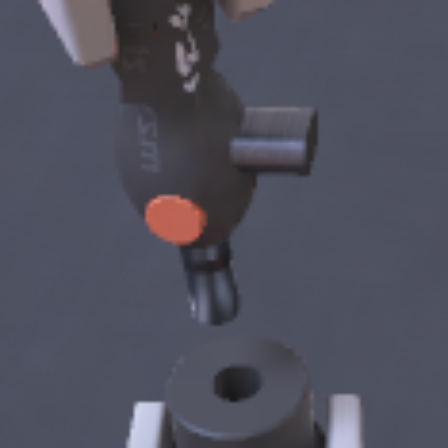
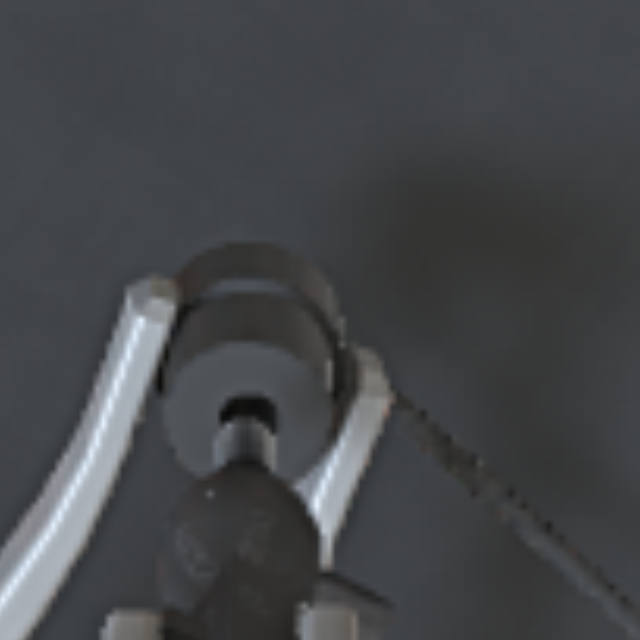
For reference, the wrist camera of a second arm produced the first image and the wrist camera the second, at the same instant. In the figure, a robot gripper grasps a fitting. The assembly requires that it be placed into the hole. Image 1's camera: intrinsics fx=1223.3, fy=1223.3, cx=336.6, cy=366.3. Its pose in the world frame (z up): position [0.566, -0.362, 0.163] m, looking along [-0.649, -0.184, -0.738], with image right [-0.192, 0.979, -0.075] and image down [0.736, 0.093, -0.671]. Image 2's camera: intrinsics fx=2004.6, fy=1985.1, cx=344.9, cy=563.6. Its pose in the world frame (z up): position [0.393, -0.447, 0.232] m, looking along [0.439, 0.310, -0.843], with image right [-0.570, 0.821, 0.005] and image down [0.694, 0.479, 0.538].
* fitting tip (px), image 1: [216, 309]
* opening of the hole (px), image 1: [237, 382]
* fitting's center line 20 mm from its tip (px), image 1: [189, 168]
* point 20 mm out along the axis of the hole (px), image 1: [215, 251]
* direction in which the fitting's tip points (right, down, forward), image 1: [0.07, 0.69, 0.72]
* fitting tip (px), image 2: [245, 441]
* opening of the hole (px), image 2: [249, 420]
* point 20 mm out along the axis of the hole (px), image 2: [250, 516]
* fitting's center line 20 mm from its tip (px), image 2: [240, 549]
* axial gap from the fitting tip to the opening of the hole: 9.8 mm
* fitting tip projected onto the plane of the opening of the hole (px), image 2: [245, 398]
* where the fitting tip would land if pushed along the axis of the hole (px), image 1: [227, 370]
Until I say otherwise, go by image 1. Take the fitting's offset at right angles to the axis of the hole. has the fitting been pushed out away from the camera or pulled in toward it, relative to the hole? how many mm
pushed out away from the camera, 2.3 mm
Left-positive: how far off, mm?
1.0 mm
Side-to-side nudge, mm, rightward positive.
1.0 mm
